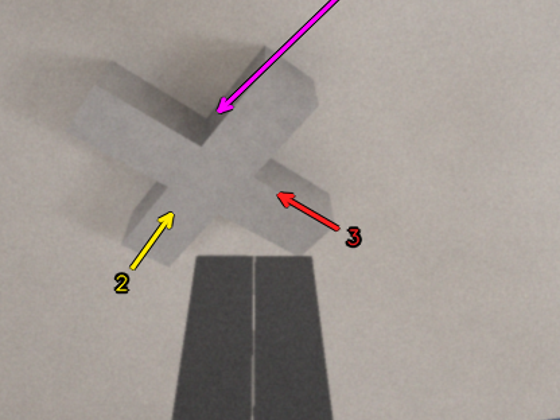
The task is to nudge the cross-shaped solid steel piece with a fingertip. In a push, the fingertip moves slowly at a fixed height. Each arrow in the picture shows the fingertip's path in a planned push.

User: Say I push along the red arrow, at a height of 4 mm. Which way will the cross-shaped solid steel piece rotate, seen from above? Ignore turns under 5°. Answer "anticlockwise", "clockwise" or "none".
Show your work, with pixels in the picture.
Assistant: The push goes from (337, 228) to (280, 195).
In the picture, it goes mostly left.
The center of mass is at (212, 166). Projected to the push's height, it's at (213, 156).
The push's line passes through the center of mass.
Pushing left, through the center of mass, slides it with almost no turn.
Answer: none
